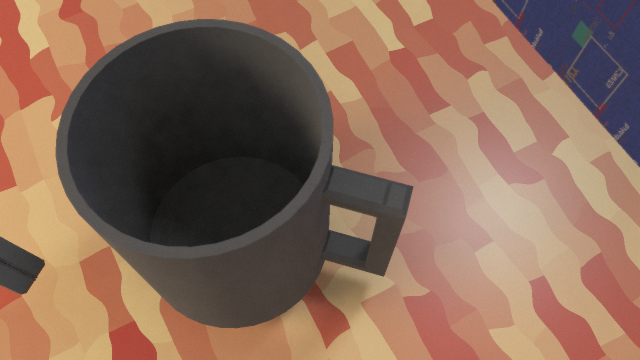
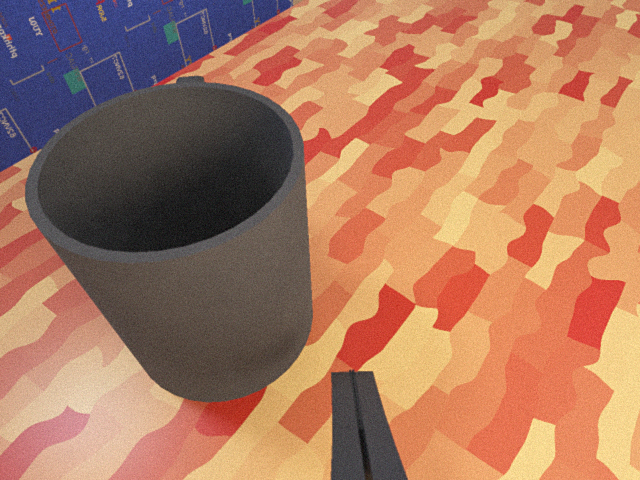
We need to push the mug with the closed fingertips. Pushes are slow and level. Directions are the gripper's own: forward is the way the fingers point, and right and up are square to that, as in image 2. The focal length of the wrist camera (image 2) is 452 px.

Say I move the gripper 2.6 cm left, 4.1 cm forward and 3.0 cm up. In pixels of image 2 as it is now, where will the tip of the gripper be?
(282, 276)

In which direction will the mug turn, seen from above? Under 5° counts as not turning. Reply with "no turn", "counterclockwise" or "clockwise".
counterclockwise

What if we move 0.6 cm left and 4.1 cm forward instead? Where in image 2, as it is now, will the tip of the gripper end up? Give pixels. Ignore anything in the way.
(331, 341)

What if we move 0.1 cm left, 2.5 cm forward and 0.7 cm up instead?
(343, 342)

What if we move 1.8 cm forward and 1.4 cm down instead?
(348, 398)

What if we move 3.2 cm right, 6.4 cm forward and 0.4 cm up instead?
(407, 310)
